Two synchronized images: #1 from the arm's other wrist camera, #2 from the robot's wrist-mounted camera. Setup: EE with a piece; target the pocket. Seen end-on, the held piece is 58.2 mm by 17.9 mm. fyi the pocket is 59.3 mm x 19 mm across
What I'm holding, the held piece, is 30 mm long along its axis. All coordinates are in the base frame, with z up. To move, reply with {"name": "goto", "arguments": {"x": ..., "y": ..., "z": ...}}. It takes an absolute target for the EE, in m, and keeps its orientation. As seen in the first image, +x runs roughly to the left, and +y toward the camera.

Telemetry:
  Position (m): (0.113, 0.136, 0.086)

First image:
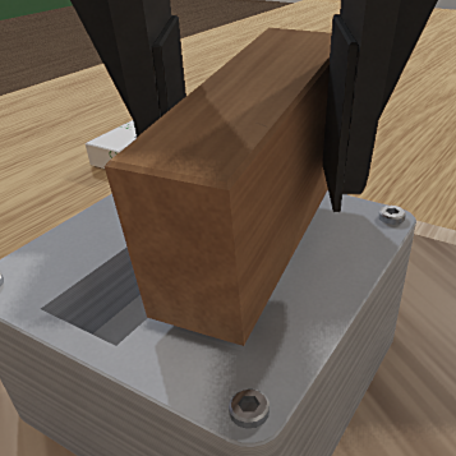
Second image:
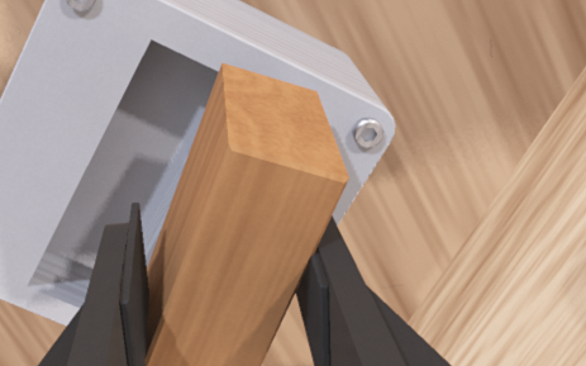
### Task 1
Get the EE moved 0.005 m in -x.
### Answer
{"name": "goto", "arguments": {"x": 0.108, "y": 0.136, "z": 0.086}}
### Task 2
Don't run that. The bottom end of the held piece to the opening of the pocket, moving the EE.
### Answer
{"name": "goto", "arguments": {"x": 0.130, "y": 0.133, "z": 0.081}}
